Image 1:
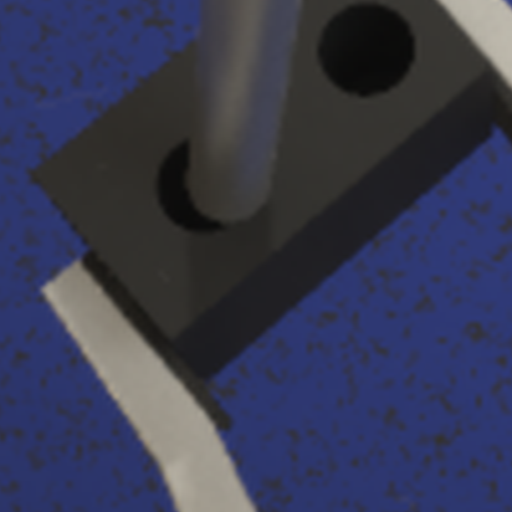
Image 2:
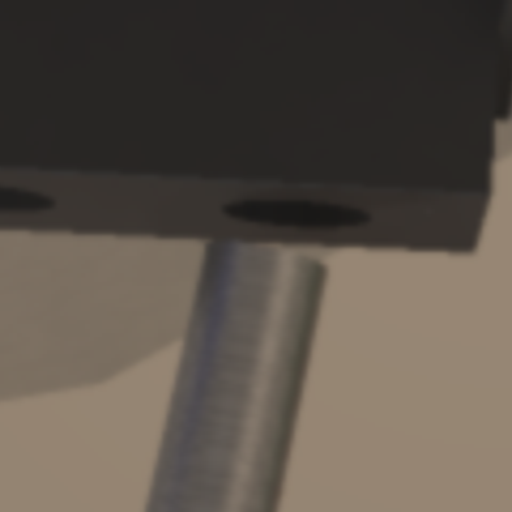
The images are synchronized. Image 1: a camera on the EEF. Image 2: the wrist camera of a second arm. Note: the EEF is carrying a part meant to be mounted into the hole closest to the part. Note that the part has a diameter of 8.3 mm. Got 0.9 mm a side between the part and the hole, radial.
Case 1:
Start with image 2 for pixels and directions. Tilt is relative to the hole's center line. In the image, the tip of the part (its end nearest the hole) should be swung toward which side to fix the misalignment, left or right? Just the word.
left

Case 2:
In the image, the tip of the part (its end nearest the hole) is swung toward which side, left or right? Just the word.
right

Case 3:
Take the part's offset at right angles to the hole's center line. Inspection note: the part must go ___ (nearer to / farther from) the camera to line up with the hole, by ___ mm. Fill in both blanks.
Farther from, 2 mm

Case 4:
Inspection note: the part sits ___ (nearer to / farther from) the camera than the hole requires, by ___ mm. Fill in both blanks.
Nearer to, 2 mm

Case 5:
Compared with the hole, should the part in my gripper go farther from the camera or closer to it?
It should go farther from the camera.

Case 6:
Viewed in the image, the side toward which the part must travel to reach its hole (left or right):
Right

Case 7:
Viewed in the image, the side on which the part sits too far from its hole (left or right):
Left

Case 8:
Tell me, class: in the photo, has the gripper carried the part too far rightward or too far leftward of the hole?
It has carried it too far leftward.
